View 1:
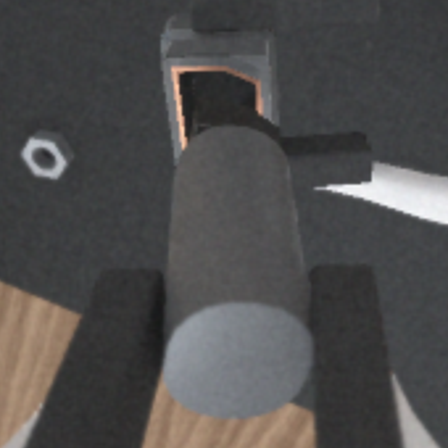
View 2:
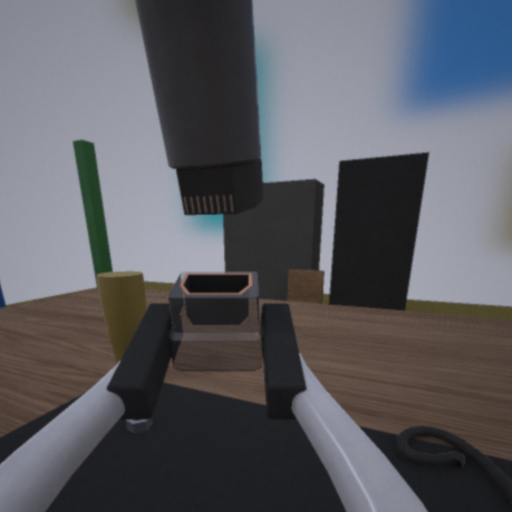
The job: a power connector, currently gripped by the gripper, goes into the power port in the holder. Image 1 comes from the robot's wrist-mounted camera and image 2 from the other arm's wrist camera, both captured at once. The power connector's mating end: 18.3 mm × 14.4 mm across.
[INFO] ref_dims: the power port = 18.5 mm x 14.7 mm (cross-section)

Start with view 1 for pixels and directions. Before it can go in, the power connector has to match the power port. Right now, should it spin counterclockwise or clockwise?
counterclockwise
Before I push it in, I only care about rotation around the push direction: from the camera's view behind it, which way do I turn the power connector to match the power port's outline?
Counterclockwise
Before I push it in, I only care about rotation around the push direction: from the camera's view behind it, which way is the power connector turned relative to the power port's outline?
Clockwise
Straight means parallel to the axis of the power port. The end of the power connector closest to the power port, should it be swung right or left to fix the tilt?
It should be swung right.
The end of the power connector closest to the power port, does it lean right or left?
It leans left.
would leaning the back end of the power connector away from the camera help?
no
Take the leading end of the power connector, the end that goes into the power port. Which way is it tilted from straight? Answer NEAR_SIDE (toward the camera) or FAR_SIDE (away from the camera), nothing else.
NEAR_SIDE
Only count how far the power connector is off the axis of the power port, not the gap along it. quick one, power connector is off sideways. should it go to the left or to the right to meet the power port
to the left
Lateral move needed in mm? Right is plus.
-2.3 mm
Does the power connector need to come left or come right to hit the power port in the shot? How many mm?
Left, 2.3 mm
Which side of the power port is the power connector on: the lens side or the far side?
the lens side
